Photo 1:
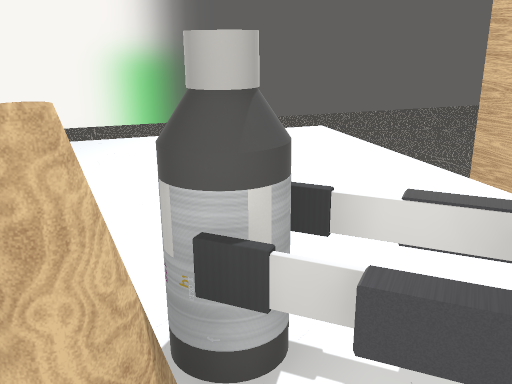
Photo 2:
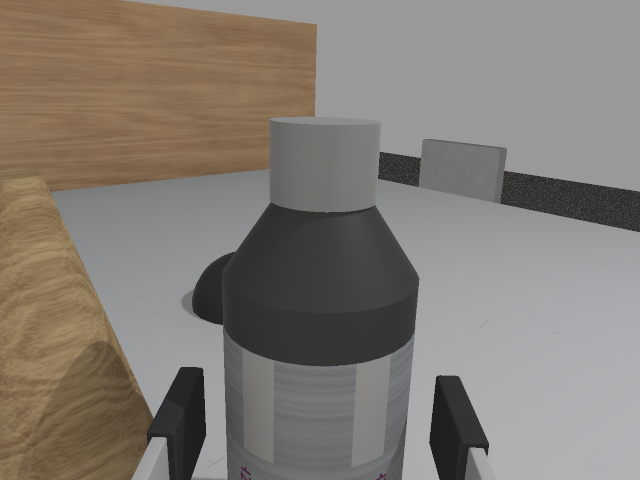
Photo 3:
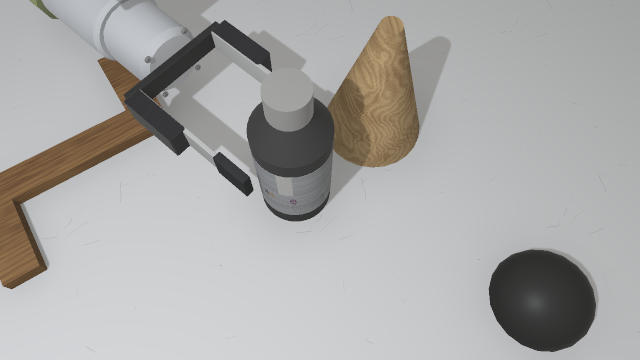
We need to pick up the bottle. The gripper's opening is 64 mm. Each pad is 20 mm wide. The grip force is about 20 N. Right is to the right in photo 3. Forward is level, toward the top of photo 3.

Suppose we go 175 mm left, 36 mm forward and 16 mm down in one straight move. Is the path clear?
Yes.
